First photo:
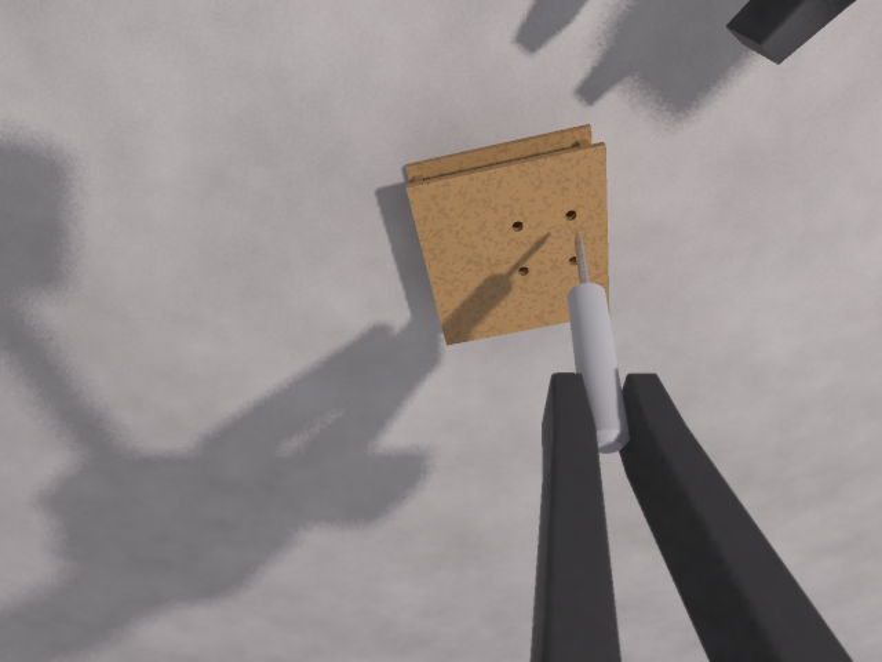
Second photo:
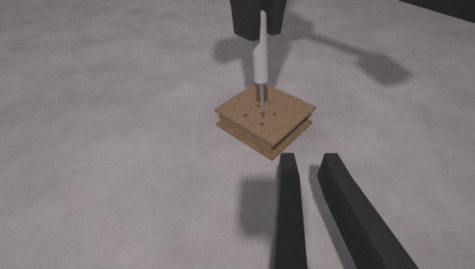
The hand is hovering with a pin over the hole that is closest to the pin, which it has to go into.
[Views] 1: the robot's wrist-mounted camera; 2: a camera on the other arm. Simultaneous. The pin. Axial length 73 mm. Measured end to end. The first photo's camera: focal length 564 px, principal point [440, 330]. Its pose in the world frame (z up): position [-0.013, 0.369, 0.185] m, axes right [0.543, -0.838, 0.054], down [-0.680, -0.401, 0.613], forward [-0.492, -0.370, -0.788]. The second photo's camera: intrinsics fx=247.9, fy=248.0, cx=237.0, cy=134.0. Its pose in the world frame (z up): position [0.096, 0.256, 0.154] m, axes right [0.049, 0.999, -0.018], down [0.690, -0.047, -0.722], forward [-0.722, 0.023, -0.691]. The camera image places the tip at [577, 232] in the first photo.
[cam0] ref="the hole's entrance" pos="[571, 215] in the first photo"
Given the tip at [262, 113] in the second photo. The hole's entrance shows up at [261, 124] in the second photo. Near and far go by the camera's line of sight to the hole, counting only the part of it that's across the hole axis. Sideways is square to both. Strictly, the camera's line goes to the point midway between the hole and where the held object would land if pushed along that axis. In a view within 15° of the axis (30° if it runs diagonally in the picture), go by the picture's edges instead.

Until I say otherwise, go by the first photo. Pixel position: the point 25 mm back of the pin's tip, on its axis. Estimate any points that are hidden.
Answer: [585, 293]
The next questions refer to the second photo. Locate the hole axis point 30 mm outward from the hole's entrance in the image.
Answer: [263, 93]
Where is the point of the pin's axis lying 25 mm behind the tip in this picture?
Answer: [261, 82]
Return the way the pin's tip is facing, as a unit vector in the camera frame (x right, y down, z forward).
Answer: [0.09, 0.88, 0.47]
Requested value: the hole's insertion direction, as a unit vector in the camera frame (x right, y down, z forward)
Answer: [0.02, 0.72, 0.69]
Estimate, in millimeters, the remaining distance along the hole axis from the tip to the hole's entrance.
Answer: 10.6 mm
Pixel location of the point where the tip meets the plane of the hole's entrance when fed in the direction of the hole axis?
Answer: [262, 123]
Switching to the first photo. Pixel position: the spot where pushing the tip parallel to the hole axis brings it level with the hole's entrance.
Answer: [569, 216]
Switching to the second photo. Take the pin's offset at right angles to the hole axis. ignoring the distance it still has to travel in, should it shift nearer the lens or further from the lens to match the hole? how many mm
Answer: nearer the lens, 0.7 mm
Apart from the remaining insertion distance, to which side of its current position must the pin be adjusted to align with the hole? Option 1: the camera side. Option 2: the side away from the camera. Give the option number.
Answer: 1
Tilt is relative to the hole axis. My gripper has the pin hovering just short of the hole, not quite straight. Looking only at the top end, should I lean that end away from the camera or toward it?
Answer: Toward the camera.
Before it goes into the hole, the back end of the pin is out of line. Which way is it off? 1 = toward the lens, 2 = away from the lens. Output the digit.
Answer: 2
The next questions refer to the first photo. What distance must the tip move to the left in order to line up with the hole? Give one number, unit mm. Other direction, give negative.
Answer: -0.7
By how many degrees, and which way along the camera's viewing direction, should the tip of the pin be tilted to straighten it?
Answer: 10° away from the camera
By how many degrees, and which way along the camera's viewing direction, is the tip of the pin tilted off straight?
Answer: 10° toward the camera
